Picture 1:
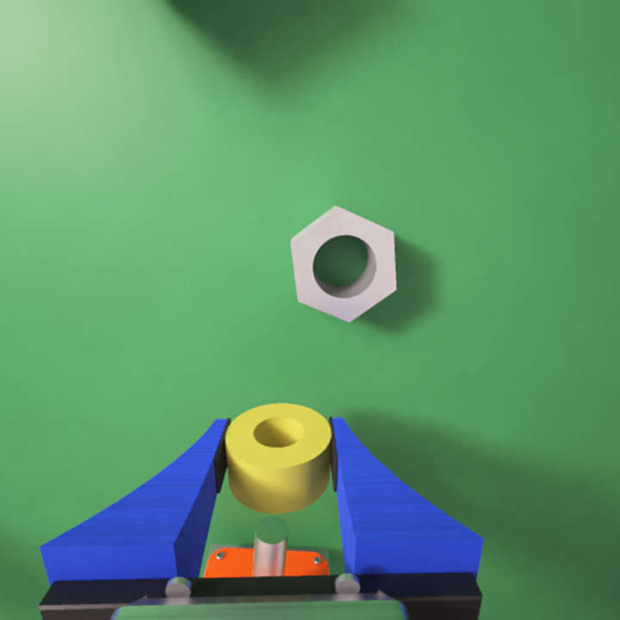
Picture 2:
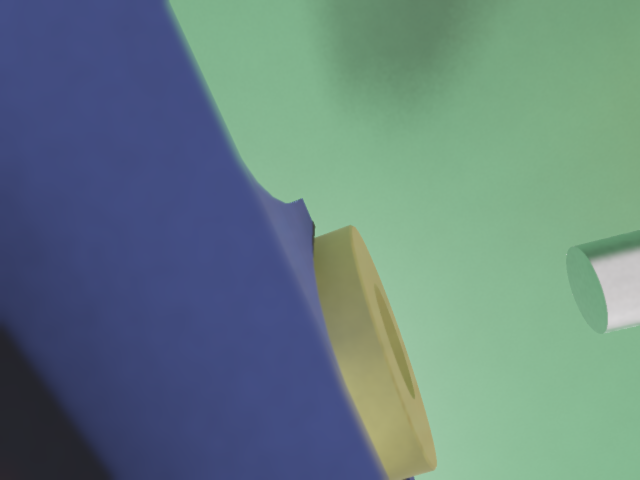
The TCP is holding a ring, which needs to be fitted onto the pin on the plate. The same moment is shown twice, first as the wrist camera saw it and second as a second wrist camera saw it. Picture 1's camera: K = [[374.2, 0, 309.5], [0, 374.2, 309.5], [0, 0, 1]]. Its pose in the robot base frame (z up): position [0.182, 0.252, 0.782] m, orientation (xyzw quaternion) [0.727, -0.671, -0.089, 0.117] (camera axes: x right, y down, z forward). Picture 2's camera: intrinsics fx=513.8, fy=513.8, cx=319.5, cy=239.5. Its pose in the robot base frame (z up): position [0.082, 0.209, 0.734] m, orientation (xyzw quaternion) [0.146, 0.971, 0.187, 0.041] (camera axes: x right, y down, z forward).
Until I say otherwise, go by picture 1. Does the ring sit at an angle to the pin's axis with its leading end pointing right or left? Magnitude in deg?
5° right
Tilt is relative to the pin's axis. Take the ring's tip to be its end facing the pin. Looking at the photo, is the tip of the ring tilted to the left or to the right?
To the right.
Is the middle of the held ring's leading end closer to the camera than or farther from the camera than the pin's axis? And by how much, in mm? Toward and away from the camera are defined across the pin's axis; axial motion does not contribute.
2.7 mm closer
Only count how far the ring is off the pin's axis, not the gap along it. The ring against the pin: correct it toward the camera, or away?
away
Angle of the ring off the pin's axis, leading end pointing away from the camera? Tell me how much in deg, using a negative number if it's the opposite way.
1
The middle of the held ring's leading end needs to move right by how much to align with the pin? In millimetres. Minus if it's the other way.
-1.0
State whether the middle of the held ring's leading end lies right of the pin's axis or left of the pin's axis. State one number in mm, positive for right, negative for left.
1.0
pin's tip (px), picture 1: (272, 529)
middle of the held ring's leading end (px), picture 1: (279, 473)
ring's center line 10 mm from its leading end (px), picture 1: (279, 450)
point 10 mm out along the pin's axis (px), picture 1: (274, 508)
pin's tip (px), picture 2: (585, 289)
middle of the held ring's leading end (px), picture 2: (394, 339)
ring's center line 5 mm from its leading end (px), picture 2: (362, 349)
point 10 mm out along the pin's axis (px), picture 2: (516, 305)
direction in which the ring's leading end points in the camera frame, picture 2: [0.93, -0.34, -0.15]
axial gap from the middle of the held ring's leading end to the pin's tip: 28.7 mm
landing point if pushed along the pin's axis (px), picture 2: (593, 292)
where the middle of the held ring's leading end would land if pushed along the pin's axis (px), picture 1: (274, 535)
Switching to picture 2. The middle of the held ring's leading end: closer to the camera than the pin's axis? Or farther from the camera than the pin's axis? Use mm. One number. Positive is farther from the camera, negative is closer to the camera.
-2.8
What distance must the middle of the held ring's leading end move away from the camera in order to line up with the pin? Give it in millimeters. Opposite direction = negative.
2.8
